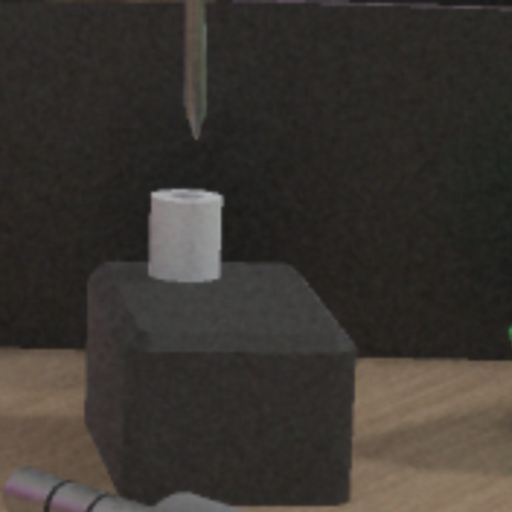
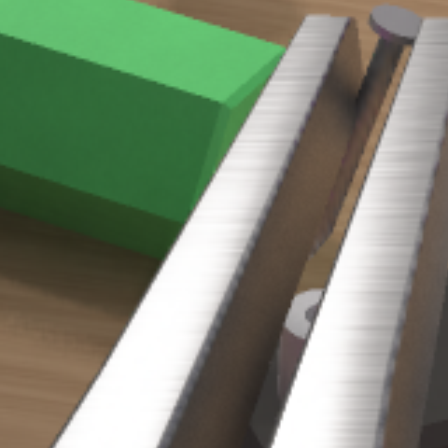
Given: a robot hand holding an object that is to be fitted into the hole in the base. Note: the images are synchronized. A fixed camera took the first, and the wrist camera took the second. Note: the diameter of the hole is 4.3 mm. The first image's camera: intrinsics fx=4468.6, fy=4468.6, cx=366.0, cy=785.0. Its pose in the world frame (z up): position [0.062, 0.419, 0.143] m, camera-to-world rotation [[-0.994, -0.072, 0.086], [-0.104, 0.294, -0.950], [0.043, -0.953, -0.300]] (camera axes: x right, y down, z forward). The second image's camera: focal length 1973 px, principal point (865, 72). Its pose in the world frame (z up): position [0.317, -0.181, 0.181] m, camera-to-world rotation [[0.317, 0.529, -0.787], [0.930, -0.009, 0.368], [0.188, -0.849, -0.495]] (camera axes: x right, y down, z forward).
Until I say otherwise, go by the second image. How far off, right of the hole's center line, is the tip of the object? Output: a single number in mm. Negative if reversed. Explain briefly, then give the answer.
Leading end at (307, 259), hole at (325, 315)
Gap along the axis ≈ 7.2 mm
Pushed straight in, it lands at (304, 311)
Its miss has a component of 20.8 px left
Scale that way ≈ 9.46 px/mm
Offset = 20.8 / 9.46 = 2.2 mm
Final answer: -2.2
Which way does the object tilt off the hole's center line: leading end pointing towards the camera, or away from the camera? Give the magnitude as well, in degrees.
Towards, 2 degrees
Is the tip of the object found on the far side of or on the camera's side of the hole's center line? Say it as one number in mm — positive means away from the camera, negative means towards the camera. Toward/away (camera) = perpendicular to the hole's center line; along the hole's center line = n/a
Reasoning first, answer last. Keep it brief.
The second image: leading end at (307, 259), hole at (325, 315)
The first image: leading end at (196, 139), hole at (186, 195)
Let g be the gap along the axis, d the offset away from the second image's camera, and s the offset to the right in the second image
s ≈ -2.2 mm
In the second image it looks 5.9 mm out along the axis: 0.78 g + 0.62 d = 5.9
In the first image it looks 1.0 mm across the axis (right is positive): 0.96 d - 0.27 s = 1.0
Solving: g = 7.2 mm, d = 0.4 mm
Final answer: 0.4
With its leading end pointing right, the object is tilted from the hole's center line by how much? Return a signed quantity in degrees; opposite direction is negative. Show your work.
Leading end at (307, 259)
30 mm back along its center line: (397, 28)
If it were straight, that would be at (322, 19)
The difference has a component of 76.0 px right
At about 10.22 px/mm, that's 76.0 / 10.22 = 7.4 mm
Its rear end leans asin(7.4 / 30) = 14° that way, so its leading end points left
Final answer: -14
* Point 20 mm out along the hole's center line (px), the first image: (191, 42)
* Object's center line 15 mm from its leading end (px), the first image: (195, 31)
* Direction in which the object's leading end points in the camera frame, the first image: [-0.01, 0.85, 0.53]
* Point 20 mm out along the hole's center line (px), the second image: (335, 164)
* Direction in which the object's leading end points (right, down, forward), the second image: [-0.42, 0.82, 0.39]
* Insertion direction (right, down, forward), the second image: [-0.19, 0.85, 0.49]
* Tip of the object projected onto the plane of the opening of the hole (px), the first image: (194, 193)
